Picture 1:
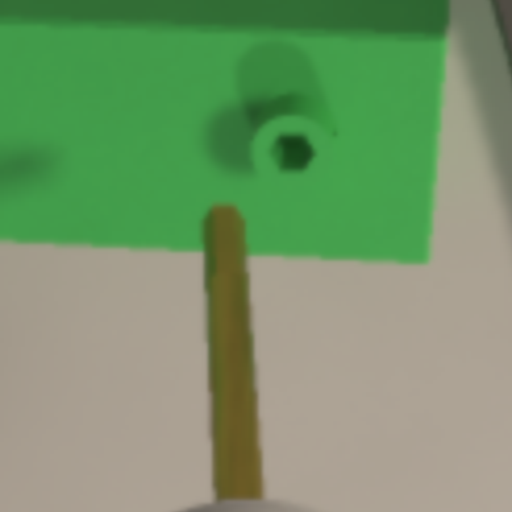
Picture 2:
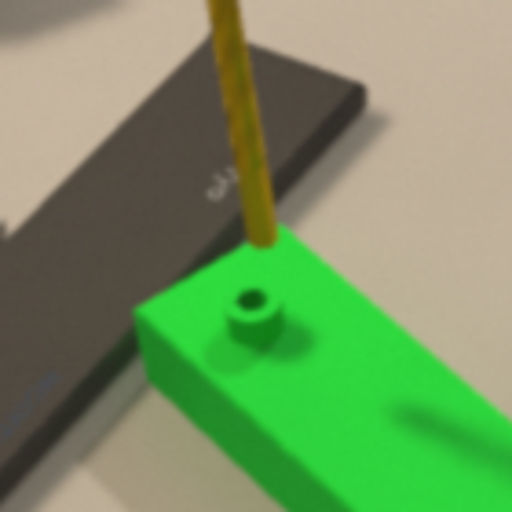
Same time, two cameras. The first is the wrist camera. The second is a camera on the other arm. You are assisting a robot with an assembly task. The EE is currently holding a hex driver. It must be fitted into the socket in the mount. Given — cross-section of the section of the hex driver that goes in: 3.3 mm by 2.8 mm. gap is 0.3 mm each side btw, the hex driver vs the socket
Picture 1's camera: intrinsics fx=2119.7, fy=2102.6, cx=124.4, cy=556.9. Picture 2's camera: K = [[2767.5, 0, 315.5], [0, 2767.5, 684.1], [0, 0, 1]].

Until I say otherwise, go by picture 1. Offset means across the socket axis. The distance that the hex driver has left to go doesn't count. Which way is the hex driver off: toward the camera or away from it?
Away from the camera, 1 mm.
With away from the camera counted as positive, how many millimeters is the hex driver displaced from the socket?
1 mm
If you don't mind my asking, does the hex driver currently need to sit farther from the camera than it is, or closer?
closer
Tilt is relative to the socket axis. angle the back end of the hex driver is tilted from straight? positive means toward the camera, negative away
-2°
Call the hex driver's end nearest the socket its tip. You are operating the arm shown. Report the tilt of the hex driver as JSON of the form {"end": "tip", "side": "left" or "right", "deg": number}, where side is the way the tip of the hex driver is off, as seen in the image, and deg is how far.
{"end": "tip", "side": "left", "deg": 8}
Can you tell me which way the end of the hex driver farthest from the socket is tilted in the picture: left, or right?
Right
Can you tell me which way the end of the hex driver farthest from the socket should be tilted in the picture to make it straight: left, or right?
Left
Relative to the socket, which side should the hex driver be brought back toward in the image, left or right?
Right
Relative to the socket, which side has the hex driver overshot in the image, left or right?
Left
